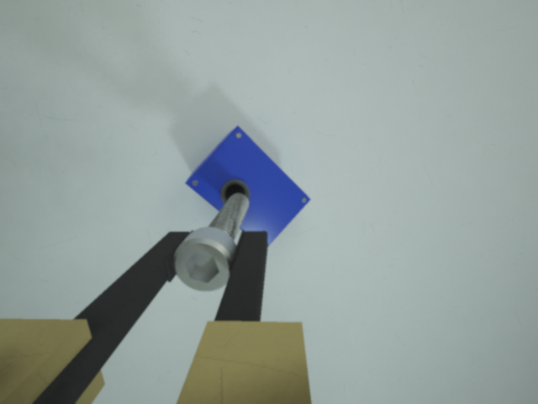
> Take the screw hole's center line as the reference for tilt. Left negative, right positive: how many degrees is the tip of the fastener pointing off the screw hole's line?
16°
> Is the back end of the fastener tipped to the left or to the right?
left
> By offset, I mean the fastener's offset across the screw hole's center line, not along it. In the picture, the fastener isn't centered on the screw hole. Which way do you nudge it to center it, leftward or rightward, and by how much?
Leftward, 1.5 mm
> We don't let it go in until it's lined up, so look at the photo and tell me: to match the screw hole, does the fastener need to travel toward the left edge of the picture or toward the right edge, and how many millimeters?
Toward the left edge, 1.5 mm
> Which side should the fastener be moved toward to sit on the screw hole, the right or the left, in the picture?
left
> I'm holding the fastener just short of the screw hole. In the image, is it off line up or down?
down
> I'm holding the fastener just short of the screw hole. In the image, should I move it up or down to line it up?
up
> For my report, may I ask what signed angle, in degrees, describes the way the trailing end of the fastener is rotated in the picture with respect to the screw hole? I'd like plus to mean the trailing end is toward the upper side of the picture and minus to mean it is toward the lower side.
-4°
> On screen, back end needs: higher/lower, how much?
Higher, 4°
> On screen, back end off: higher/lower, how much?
Lower, 4°
